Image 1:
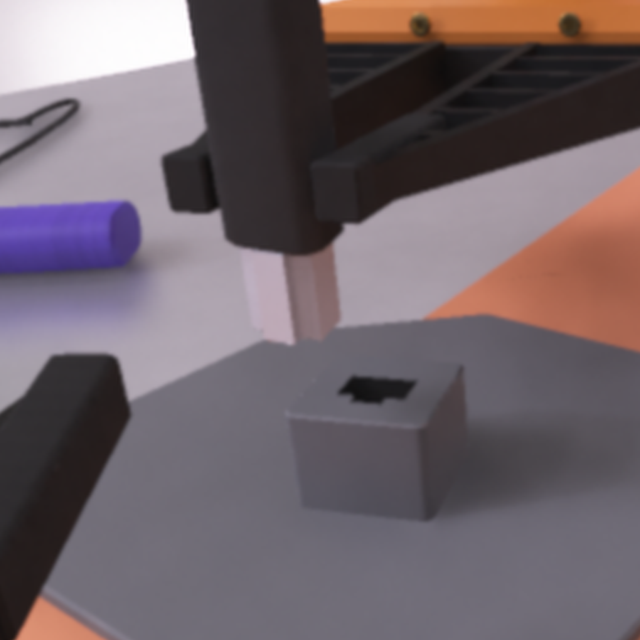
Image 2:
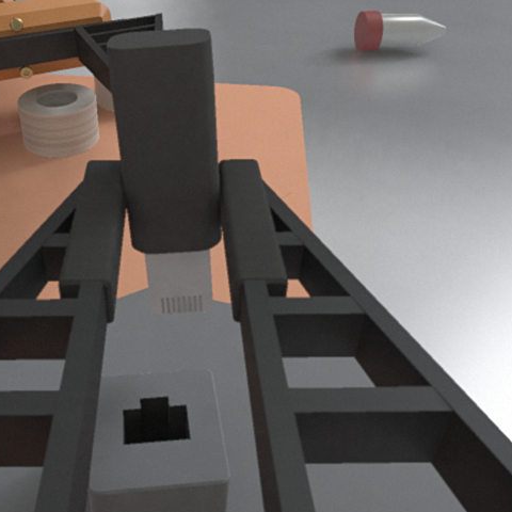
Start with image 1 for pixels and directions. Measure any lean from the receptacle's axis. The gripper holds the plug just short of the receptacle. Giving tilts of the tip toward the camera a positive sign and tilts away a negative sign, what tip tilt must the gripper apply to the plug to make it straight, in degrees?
+7.5°

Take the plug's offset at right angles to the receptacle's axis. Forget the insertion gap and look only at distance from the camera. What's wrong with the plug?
Too close to the camera.

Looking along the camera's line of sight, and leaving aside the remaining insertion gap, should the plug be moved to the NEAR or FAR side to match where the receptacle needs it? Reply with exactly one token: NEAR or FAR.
FAR

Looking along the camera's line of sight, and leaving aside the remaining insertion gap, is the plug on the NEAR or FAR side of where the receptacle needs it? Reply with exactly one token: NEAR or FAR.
NEAR

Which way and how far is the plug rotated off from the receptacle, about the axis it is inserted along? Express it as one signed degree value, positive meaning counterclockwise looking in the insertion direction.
-4.6°

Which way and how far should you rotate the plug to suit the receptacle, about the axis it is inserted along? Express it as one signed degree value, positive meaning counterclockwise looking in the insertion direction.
+4.6°

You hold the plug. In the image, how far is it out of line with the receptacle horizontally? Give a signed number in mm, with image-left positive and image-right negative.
+11 mm
